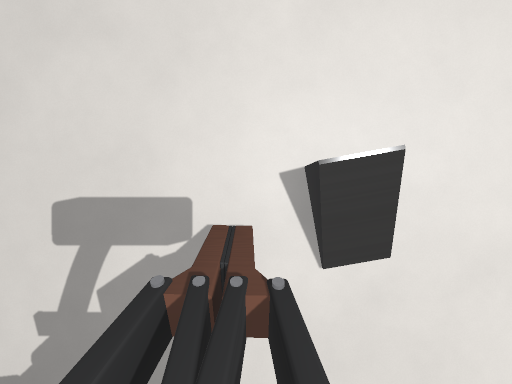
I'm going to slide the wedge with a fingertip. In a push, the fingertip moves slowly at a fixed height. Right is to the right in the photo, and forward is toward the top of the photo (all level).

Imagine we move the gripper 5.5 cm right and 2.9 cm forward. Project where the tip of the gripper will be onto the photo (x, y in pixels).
[329, 191]

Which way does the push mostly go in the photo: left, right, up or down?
right

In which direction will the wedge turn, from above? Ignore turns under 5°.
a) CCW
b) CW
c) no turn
b

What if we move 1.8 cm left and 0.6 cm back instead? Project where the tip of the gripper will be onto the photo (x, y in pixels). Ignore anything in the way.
[202, 251]

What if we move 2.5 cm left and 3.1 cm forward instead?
[189, 188]

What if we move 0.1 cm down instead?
[233, 241]
